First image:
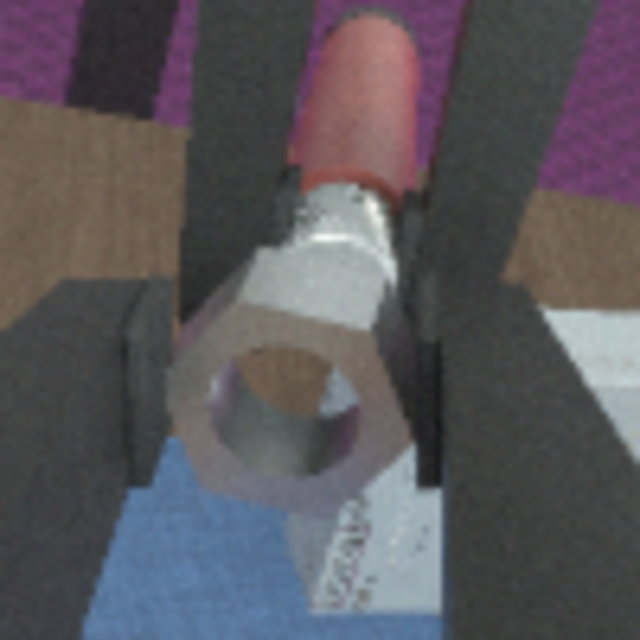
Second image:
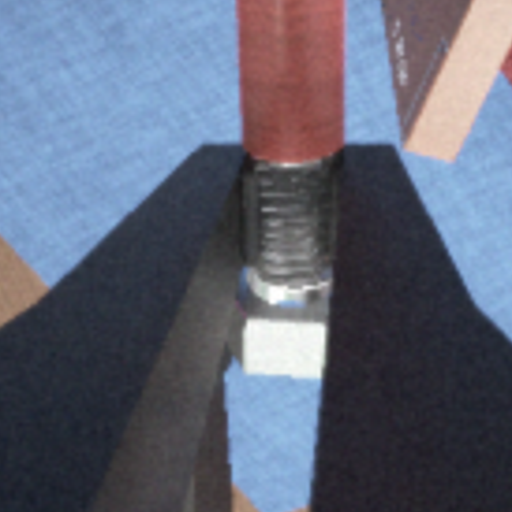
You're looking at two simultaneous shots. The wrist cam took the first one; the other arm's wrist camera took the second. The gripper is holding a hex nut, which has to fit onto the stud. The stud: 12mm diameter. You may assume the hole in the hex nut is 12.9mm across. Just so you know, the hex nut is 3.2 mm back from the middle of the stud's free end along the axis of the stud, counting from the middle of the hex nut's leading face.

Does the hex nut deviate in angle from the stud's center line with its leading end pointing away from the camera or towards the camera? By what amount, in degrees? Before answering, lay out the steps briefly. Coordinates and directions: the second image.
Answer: Leading end at (291, 276)
10 mm back along its center line: (287, 327)
If it were straight, that would be at (292, 336)
The difference has a component of 7.0 px away from the camera
At about 3.53 px/mm, that's 7.0 / 3.53 = 2.0 mm
Its back end leans asin(2.0 / 10) = 12° that way, so its leading end points towards the camera
=> towards, 12°
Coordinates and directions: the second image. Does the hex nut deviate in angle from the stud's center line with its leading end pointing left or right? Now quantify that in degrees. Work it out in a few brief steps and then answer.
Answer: Leading end at (291, 276)
10 mm back along its center line: (287, 327)
If it were straight, that would be at (292, 336)
The difference has a component of 4.6 px left
At about 6.69 px/mm, that's 4.6 / 6.69 = 0.7 mm
Its back end leans asin(0.7 / 10) = 4° that way, so its leading end points right
=> right, 4°
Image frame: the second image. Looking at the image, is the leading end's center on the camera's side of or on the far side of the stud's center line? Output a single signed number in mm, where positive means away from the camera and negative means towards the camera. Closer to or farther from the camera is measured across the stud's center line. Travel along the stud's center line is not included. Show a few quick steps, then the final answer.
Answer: The second image: leading end at (291, 276), stud at (296, 272)
The first image: leading end at (306, 353), stud at (331, 296)
Let g be the gap along the axis, d the offset away from the second image's camera, and s the offset to the right in the second image
s ≈ -0.8 mm
In the second image it looks 0.6 mm out along the axis: 0.88 g - 0.47 d = 0.6
In the first image it looks 5.3 mm out along the axis: 0.31 g + 0.94 d + 0.12 s = 5.3
Solving: g = 3.2 mm, d = 4.7 mm
=> +4.7
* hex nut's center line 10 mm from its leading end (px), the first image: (284, 411)
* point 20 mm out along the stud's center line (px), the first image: (319, 372)
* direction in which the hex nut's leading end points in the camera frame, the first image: [0.15, -0.43, 0.89]
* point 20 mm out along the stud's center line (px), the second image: (299, 393)
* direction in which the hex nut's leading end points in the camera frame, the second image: [0.08, -0.87, -0.48]
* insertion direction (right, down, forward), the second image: [0.00, -0.95, -0.31]
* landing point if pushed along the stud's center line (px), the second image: (290, 257)
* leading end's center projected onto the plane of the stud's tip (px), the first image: (308, 342)
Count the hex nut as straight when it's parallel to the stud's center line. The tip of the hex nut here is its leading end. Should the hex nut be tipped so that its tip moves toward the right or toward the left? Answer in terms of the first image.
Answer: Its tip should move toward the left.
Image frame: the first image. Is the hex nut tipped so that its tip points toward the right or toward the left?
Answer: Its tip points toward the right.
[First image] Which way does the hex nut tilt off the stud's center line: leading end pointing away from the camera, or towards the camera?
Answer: towards
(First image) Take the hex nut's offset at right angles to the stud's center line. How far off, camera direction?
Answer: 4.6 mm too far from the camera.
